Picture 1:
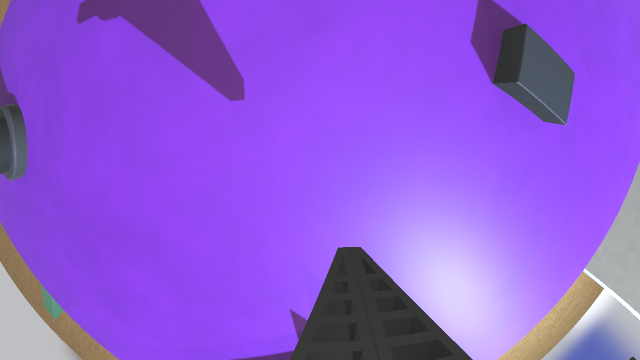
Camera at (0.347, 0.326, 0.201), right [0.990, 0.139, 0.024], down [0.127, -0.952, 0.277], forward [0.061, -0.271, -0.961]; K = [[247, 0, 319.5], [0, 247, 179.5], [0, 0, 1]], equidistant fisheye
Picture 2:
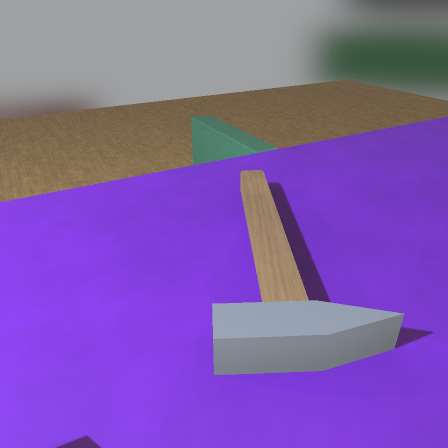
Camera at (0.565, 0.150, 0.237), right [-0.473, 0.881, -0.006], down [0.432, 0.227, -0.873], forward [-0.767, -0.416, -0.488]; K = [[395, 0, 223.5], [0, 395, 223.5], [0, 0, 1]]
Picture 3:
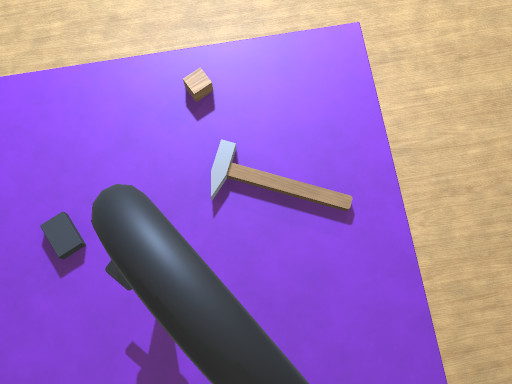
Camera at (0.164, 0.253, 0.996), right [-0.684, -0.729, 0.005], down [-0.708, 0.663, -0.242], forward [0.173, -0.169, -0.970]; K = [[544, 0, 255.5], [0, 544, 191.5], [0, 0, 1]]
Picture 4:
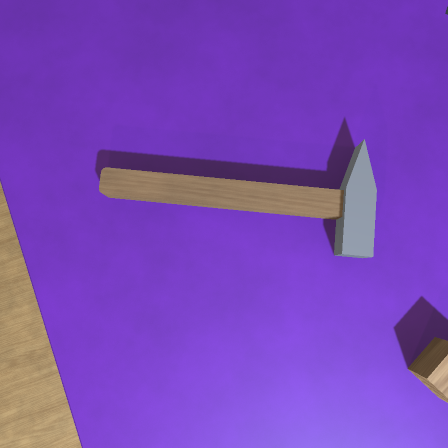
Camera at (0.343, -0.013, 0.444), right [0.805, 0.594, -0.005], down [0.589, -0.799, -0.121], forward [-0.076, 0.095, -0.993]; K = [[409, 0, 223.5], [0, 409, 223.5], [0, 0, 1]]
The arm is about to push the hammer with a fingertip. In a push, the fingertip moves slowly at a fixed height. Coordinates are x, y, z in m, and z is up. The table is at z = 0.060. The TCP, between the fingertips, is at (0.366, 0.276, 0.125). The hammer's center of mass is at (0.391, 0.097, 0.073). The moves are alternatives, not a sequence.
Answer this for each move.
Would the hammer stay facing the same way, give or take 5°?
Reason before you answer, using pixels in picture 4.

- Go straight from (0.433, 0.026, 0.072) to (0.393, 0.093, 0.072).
Center of mass: (339, 208)
Path: (332, 298) to (337, 212)
The line of the push goes through the center of mass.
That leaves almost no lever to turn it.
Answer: Yes.

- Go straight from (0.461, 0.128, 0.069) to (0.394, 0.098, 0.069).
Center of mass: (339, 208)
Path: (420, 225) to (341, 208)
The line of the push goes through the center of mass.
That leaves almost no lever to turn it.
Answer: Yes.

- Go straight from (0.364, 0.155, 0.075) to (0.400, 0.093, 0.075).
Center of mass: (339, 208)
Path: (350, 140) to (345, 216)
Looking along the push, its line passes 0.006 m left of the center of mass.
Pushing on the left turns it clockwise.
Answer: No.

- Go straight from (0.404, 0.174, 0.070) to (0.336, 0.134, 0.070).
Center of mass: (339, 208)
Path: (395, 150) to (312, 142)
Looking along the push, its line passes 0.060 m right of the center of mass.
Pushing on the right turns it counterclockwise.
Answer: No.

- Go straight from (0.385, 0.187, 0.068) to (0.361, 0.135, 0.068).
Center of mass: (339, 208)
Path: (386, 129) to (334, 157)
Looking along the push, its line passes 0.044 m right of the center of mass.
Pushing on the right turns it counterclockwise.
Answer: No.

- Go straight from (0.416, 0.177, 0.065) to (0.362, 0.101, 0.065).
Center of mass: (339, 208)
Path: (406, 157) to (313, 187)
Looking along the push, its line passes 0.026 m right of the center of mass.
Pushing on the right turns it counterclockwise.
Answer: No.
